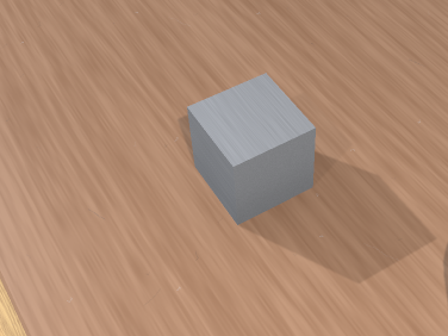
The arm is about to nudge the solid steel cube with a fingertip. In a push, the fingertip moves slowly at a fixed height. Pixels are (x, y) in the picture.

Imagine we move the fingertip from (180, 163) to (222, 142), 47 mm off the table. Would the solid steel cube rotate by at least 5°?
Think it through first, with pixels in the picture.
In the picture, it goes mostly right.
The center of mass is at (251, 148). Projected to the push's height, it's at (251, 127).
The push's line passes through the center of mass.
Pushing right, through the center of mass, slides it with almost no turn.
Answer: No
